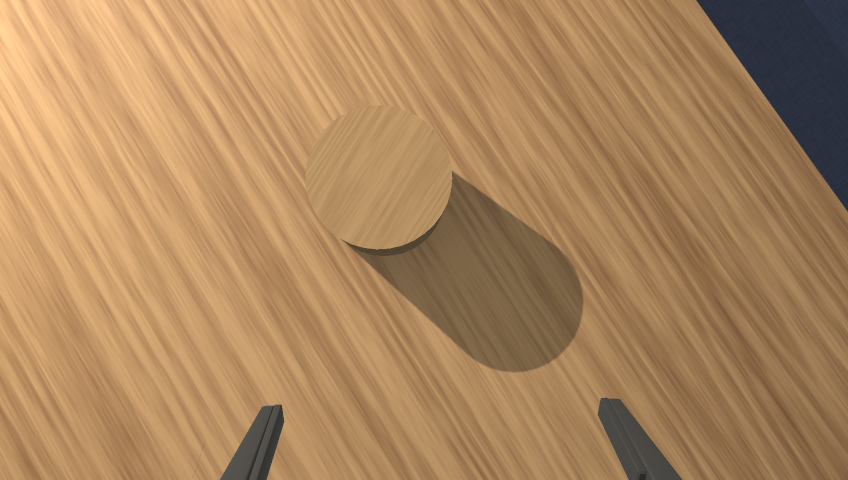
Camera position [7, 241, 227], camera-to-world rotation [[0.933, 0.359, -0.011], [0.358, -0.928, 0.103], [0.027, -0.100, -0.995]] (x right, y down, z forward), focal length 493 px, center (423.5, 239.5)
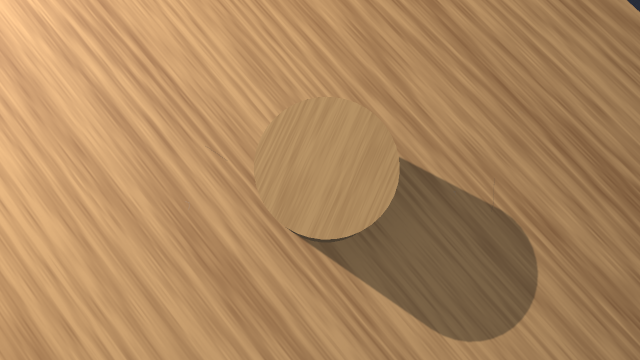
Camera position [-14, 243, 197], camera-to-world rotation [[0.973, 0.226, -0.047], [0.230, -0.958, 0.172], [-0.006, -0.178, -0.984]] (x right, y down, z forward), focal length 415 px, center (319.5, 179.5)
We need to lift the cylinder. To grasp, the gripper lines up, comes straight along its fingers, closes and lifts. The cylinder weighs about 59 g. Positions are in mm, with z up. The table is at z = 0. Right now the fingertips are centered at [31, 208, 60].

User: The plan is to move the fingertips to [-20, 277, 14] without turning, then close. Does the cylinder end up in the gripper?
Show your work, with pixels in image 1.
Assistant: Open fingertips: [263, 190] and [501, 187]
Their height above the table: 14 mm
Way in: clear.
The fingers overlap it by 30 mm from their tips.
Width at the pads: 56 mm
Once gripped, the pads press on it head-on.
Weight: about 59 g
Center of mass: [382, 186]
The pads can hold that.
Answer: Yes

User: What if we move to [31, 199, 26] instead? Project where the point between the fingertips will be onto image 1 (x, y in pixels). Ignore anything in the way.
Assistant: [429, 409]

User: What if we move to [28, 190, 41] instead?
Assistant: [413, 440]
